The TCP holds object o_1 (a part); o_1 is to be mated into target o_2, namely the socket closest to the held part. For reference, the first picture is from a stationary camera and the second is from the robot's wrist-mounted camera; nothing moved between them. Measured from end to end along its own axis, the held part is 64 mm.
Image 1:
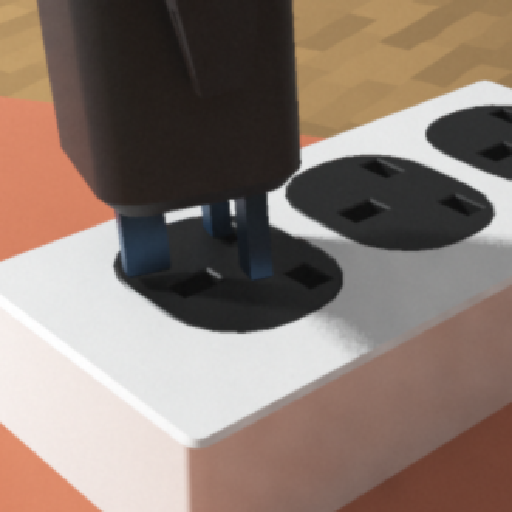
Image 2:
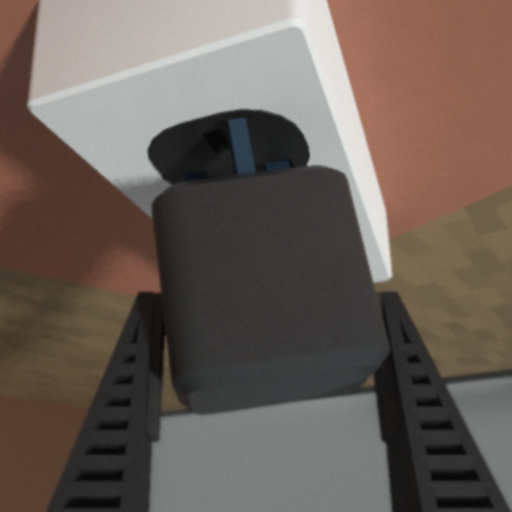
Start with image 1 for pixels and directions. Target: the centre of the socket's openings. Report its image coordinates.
(227, 269)
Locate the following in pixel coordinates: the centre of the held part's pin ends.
(187, 262)
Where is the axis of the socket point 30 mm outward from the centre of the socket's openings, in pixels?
(227, 111)
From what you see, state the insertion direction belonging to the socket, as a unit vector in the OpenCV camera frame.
[-0.01, 0.78, 0.62]
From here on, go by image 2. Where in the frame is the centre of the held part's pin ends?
(236, 147)
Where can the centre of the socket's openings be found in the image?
(228, 158)
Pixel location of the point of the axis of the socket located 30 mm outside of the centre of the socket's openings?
(229, 262)
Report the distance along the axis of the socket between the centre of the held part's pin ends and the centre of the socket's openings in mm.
1.7 mm
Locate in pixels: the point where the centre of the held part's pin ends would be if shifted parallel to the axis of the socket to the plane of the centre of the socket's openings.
(235, 141)
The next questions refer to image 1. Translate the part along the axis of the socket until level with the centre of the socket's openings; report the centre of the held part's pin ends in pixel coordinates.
(187, 270)
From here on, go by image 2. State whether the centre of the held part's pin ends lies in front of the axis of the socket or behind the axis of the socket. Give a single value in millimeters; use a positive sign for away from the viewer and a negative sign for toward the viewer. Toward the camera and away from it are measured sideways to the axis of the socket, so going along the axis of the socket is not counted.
-7.2
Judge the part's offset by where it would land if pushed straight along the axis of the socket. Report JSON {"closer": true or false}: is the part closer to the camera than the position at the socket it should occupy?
{"closer": true}
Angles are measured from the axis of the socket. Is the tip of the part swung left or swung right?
It's swung left.
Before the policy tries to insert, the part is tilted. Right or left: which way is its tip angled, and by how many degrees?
Left, 8 degrees
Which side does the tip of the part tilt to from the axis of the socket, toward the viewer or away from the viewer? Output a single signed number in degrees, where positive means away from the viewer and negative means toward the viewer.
+2
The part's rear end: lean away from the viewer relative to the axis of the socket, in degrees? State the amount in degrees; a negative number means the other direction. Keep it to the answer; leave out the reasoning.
-2
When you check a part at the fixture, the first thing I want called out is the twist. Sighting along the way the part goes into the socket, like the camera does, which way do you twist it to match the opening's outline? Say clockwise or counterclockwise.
counterclockwise
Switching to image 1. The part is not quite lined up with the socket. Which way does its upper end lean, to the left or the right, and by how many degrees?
To the left, 5°
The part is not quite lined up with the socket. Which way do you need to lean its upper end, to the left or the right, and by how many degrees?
To the right, 5°
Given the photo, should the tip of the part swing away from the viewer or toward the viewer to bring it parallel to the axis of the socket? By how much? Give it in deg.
7° away
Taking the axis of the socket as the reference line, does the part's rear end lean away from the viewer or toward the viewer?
away
